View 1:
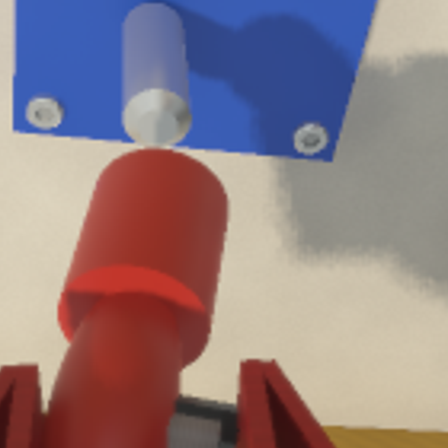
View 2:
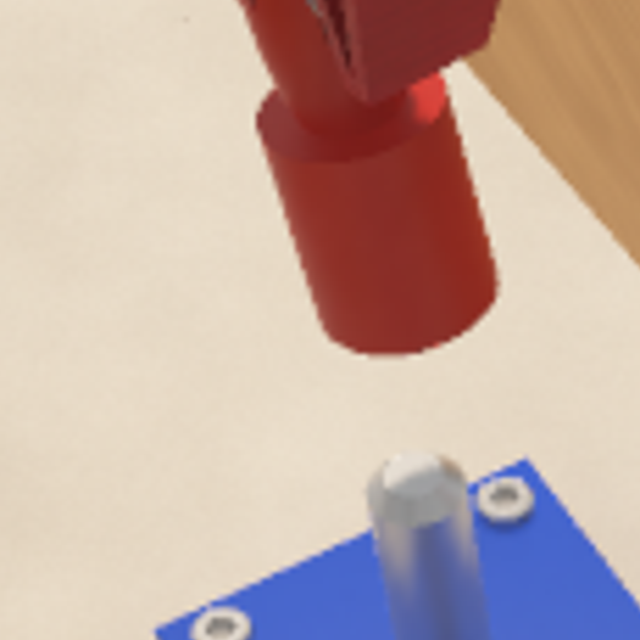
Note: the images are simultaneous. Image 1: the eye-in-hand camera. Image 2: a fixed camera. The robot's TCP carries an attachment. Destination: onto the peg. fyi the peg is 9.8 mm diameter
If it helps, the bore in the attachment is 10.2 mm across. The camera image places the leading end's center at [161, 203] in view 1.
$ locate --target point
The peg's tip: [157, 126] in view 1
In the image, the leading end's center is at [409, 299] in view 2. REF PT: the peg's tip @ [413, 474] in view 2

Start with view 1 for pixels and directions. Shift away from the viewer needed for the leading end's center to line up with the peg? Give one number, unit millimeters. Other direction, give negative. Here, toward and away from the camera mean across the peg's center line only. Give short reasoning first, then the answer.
View 1: leading end at [161, 203], peg at [157, 126]
View 2: leading end at [409, 299], peg at [413, 474]
Let g be the gap along the axis, d the offset away from view 1's camera, and s the offset to the right in view 1
s ≈ 0.1 mm
In view 1 it looks 9.4 mm out along the axis: 0.54 g + 0.84 d = 9.4
In view 2 it looks 15.9 mm out along the axis: 0.68 g - 0.35 d - 0.65 s = 15.9
Solving: g = 22.0 mm, d = -2.9 mm
Final answer: 2.9

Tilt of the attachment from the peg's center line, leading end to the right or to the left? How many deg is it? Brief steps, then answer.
Leading end at [161, 203]
30 mm back along its center line: [121, 377]
If it were straight, that would be at [170, 375]
The difference has a component of 49.2 px to the left
At about 9.61 px/mm, that's 49.2 / 9.61 = 5.1 mm
Its back end leans asin(5.1 / 30) = 10° that way, so its leading end points to the right
Final answer: 10 degrees right
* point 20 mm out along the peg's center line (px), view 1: [161, 211]
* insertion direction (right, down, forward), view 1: [-0.07, -0.70, 0.71]
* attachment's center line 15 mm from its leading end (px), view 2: [370, 167]
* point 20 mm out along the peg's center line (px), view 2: [387, 329]
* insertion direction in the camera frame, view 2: [-0.03, 0.62, 0.79]
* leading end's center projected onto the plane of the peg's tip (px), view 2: [437, 460]
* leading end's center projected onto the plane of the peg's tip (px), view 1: [157, 109]
